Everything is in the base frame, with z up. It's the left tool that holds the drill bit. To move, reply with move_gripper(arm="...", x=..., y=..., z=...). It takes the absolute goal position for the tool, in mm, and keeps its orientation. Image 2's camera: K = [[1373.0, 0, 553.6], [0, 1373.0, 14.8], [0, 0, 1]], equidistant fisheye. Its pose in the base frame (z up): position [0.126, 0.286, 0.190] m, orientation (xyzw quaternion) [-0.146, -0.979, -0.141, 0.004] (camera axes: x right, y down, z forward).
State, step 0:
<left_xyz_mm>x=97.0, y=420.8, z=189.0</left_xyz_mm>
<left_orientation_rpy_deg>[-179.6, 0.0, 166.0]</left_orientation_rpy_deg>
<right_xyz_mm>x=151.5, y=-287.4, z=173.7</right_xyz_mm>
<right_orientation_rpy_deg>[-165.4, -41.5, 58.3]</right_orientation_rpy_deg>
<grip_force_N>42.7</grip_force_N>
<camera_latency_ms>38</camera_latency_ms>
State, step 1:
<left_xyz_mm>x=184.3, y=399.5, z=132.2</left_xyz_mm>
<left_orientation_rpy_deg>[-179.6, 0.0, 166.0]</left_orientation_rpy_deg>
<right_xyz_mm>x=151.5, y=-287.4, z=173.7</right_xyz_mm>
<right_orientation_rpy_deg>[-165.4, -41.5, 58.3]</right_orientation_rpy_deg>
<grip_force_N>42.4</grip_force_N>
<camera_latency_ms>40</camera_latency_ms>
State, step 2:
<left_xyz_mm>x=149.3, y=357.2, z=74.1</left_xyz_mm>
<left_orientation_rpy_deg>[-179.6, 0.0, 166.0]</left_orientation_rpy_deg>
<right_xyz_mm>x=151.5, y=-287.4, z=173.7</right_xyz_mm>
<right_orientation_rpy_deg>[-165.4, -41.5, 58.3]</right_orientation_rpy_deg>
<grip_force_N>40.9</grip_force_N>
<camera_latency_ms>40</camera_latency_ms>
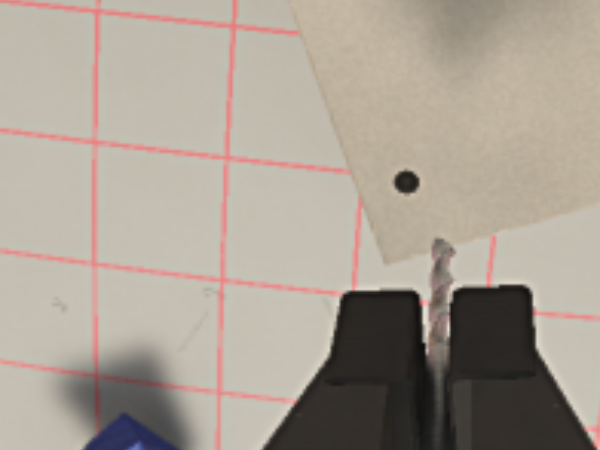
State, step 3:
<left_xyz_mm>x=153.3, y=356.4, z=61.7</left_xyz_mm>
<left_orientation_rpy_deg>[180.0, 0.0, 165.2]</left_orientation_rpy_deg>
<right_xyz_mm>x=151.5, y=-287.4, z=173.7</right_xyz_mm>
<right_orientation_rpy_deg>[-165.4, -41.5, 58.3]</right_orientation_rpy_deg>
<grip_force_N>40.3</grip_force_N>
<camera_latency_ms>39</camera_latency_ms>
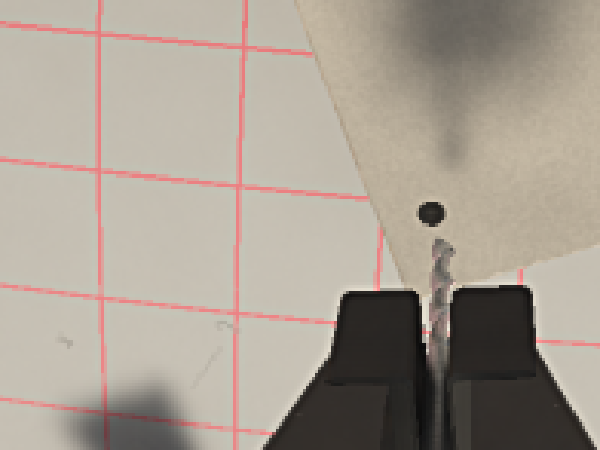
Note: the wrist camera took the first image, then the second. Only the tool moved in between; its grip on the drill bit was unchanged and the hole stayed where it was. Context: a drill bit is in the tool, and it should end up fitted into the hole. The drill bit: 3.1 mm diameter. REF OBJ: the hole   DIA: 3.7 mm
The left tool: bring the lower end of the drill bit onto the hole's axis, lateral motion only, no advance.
move_gripper(arm="left", x=155.2, y=356.1, z=61.7)
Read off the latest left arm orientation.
[180.0, 0.0, 165.2]
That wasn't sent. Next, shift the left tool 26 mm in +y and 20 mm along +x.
move_gripper(arm="left", x=173.3, y=382.4, z=61.7)
